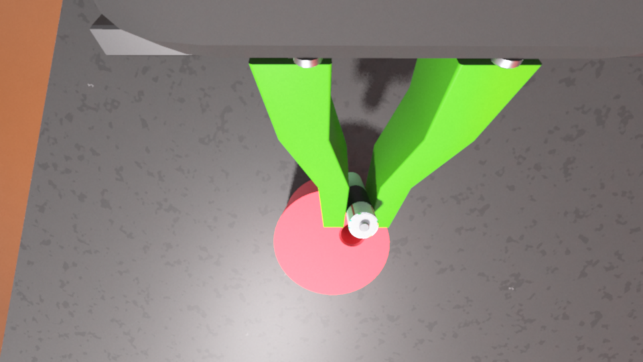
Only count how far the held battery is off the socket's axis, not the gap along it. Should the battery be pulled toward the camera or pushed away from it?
pushed
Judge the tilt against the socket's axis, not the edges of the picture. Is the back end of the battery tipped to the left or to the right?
right
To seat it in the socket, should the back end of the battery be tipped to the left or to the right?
left
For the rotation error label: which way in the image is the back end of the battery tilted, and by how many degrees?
Right, 3.4°
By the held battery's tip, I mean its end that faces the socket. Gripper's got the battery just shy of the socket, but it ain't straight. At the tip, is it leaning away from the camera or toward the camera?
Toward
